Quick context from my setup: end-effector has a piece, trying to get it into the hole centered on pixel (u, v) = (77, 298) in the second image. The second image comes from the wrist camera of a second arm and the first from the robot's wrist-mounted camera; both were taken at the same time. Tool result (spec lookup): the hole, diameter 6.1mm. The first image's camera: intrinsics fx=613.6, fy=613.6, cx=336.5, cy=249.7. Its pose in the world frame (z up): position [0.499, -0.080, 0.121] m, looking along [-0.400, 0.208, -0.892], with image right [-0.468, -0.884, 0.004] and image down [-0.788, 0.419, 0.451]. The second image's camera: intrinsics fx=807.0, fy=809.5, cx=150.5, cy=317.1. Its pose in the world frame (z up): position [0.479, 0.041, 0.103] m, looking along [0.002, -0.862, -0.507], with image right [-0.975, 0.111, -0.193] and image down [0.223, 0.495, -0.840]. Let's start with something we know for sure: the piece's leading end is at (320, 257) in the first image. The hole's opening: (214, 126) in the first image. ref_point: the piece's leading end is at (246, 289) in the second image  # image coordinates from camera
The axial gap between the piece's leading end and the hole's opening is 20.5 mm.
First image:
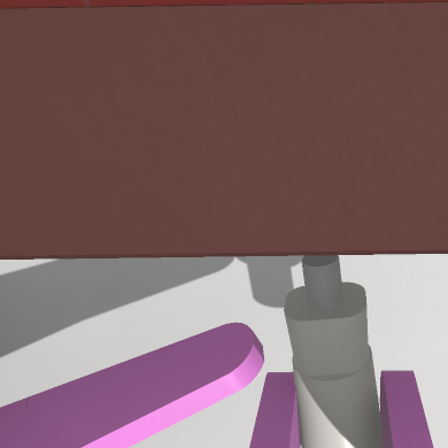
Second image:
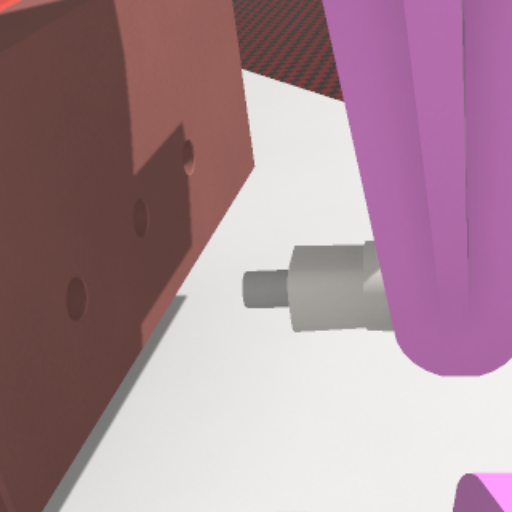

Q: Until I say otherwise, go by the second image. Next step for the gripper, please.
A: Swing the piece's back end 3° down in the image and 4° closer to the camera, pivoting on its tip. Shift the piece 1.7 mm down in the image and 12.9 mm closer to the camera. Then guide it straight in.
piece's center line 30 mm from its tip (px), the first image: (339, 420)
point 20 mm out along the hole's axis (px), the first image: (229, 274)
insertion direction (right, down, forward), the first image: [-0.01, -0.89, -0.45]
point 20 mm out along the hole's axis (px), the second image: (213, 301)
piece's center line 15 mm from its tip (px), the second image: (352, 286)
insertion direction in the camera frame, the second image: [-0.92, -0.03, 0.39]
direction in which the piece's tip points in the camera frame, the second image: [-0.94, 0.02, 0.33]
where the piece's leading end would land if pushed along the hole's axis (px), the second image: (117, 288)
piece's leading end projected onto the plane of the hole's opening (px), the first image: (315, 113)
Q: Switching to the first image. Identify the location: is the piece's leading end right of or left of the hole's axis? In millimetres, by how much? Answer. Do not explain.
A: right, 12.4 mm
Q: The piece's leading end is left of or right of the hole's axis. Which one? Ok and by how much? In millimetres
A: right, 12.4 mm
